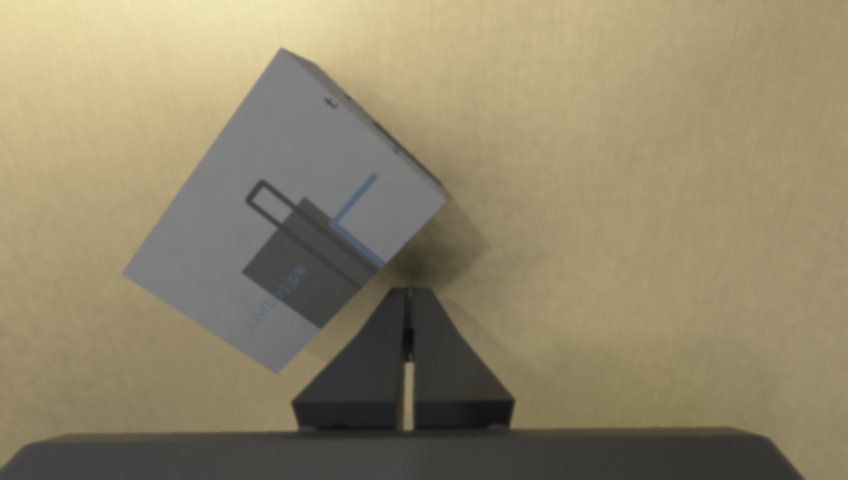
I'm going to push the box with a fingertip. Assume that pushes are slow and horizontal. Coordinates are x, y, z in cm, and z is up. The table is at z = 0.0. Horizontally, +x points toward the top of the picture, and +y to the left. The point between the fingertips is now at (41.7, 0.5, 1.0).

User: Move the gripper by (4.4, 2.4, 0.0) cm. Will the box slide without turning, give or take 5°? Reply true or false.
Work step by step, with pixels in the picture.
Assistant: The push goes from (411, 303) to (332, 179).
In the picture, it goes mostly up.
The center of mass is at (295, 223). Projected to the push's height, it's at (299, 219).
The push's line passes right of the center of mass.
Pushing up, right of the center of mass, turns it counterclockwise.
Answer: false
